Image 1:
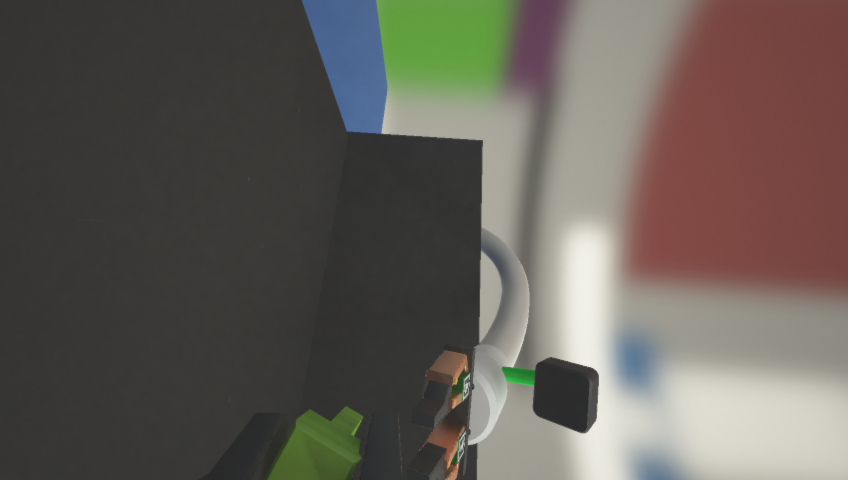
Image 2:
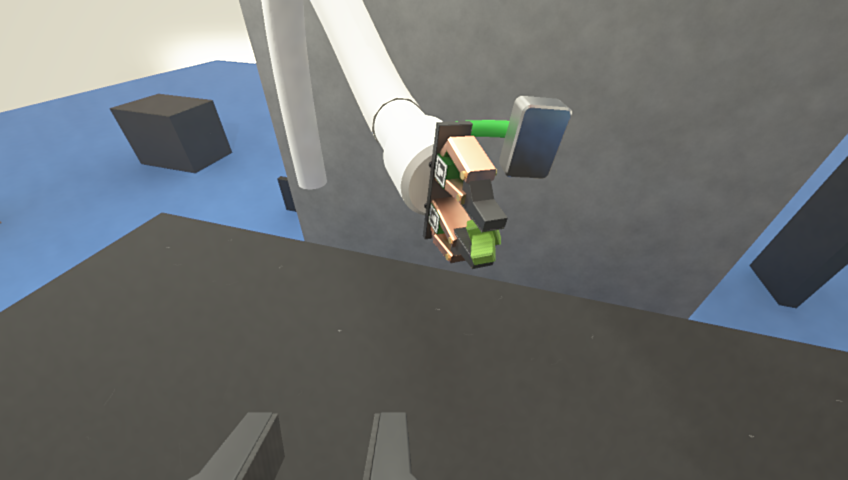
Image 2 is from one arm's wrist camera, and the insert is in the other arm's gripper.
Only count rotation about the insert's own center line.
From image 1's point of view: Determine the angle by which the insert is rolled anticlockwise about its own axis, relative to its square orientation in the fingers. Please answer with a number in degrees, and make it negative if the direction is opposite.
-27

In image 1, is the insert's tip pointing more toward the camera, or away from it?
Away
